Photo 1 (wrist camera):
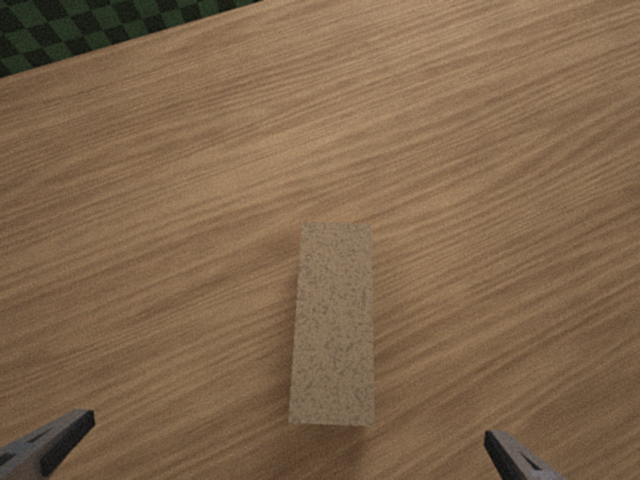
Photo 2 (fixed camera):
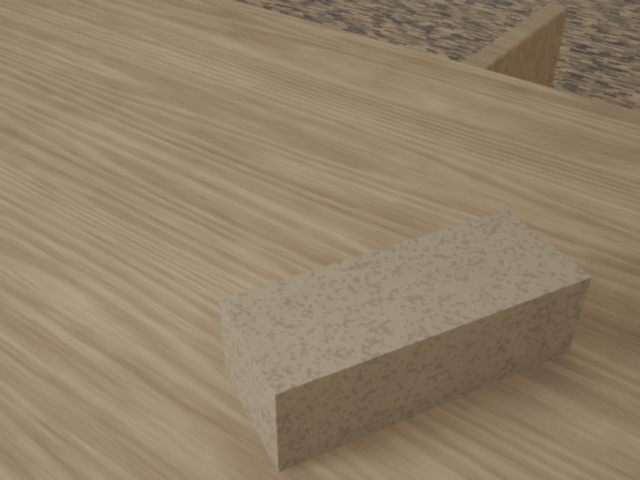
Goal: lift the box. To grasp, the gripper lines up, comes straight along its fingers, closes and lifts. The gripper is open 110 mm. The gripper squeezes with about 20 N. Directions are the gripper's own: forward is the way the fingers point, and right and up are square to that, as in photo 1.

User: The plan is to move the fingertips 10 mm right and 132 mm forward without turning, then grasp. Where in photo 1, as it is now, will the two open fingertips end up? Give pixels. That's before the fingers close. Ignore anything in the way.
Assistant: (244, 276) and (412, 283)

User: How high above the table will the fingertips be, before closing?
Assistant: 11 mm

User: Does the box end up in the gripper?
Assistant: Yes.
